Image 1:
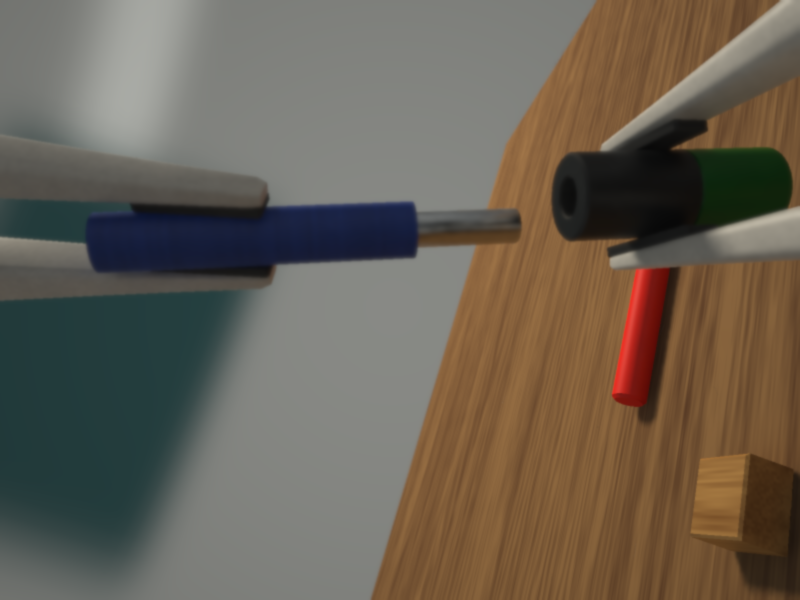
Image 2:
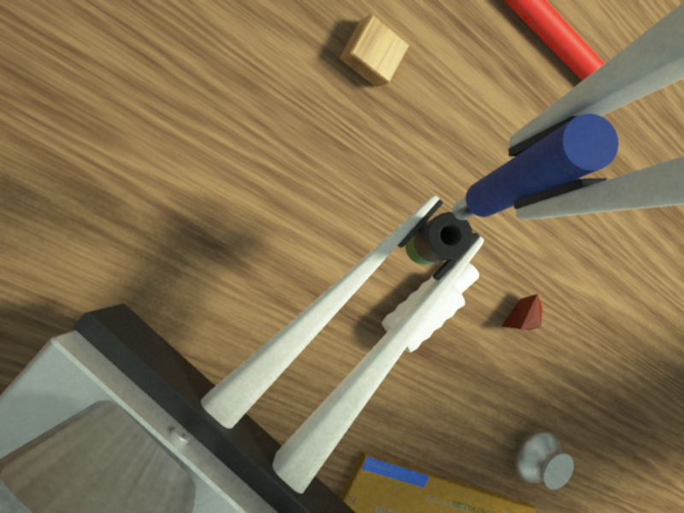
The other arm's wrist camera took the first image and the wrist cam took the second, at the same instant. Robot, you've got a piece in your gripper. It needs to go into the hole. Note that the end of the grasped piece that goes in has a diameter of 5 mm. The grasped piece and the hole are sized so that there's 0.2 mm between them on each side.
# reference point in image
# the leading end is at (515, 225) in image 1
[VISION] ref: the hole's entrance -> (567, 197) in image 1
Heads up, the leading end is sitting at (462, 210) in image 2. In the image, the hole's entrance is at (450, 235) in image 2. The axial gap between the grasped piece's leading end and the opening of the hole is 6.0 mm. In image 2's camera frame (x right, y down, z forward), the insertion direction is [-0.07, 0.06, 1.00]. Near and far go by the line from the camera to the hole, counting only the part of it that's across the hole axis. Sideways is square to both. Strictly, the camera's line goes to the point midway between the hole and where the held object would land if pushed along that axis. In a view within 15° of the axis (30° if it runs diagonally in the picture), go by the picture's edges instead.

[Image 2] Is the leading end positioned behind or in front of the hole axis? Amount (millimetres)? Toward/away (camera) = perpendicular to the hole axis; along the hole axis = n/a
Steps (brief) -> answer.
Image 2: leading end at (462, 210), hole at (450, 235)
Image 1: leading end at (515, 225), hole at (567, 197)
Let g be the gap along the axis, d the offset away from image 2's camera, and s the offset downward in image 2
s ≈ -4.4 mm
In image 2 it looks 4.9 mm out along the axis: 0.3 g + 0.95 d + 0.05 s = 4.9
In image 1 it looks 7.1 mm out along the axis: 0.92 g + 0.4 d - 0.07 s = 7.1
Solving: g = 5.8 mm, d = 3.5 mm
Answer: Behind, 3.5 mm
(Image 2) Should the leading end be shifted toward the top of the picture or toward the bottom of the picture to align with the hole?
Down
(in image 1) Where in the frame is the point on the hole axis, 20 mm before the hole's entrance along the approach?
(425, 202)
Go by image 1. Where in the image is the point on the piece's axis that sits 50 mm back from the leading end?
(156, 240)
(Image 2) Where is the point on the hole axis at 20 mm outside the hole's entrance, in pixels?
(476, 224)
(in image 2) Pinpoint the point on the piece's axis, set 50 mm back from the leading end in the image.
(563, 156)
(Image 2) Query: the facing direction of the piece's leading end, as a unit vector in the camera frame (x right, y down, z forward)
[-0.07, 0.06, 1.00]
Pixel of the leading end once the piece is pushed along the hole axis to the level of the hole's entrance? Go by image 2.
(455, 214)
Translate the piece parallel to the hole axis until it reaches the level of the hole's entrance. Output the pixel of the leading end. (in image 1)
(555, 224)
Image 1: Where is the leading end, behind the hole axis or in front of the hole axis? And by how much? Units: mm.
Behind, 4.3 mm
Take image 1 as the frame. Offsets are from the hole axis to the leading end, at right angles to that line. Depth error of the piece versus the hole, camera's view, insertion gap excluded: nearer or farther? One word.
farther
